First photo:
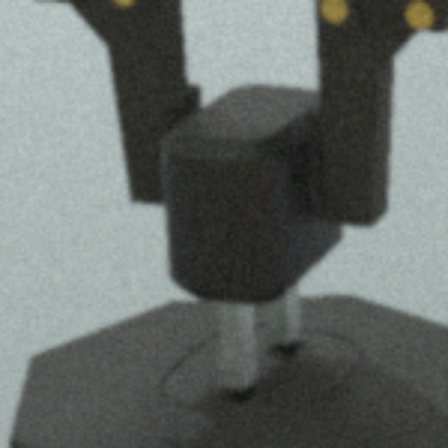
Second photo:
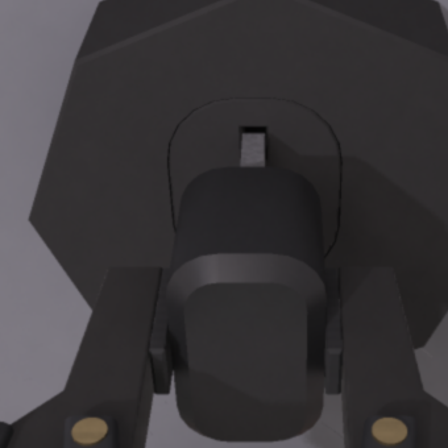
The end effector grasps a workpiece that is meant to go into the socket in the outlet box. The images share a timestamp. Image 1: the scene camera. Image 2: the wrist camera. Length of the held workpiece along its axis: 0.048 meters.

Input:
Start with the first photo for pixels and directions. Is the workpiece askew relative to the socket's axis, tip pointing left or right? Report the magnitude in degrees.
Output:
0 deg
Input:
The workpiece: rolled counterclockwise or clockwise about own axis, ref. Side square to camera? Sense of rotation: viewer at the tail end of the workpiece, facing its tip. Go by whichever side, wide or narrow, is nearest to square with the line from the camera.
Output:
Clockwise
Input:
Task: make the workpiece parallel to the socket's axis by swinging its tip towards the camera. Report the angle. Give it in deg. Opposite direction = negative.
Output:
0
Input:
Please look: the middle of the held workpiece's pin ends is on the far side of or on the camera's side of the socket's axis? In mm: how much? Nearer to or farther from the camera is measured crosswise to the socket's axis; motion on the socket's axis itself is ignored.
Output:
Far side, 0.2 mm
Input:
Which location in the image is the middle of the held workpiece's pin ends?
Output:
(263, 361)
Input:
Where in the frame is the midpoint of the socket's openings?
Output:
(262, 370)
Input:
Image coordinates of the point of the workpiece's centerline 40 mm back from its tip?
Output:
(253, 153)
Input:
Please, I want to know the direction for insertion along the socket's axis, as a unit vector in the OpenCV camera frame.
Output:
[0.00, 0.89, 0.45]
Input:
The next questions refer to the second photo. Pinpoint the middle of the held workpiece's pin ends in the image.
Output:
(255, 198)
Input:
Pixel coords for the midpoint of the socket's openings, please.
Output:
(255, 194)
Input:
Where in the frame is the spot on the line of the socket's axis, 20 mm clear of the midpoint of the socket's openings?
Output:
(252, 255)
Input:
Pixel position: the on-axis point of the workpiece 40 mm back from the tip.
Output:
(249, 334)
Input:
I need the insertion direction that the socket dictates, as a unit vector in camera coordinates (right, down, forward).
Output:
[0.00, -0.62, 0.78]
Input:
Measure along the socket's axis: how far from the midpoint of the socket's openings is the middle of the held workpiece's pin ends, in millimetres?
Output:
1.7 mm
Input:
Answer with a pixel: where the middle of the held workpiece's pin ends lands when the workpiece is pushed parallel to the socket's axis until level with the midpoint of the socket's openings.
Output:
(255, 193)
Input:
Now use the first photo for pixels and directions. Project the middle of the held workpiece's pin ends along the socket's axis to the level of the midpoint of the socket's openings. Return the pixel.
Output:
(263, 369)
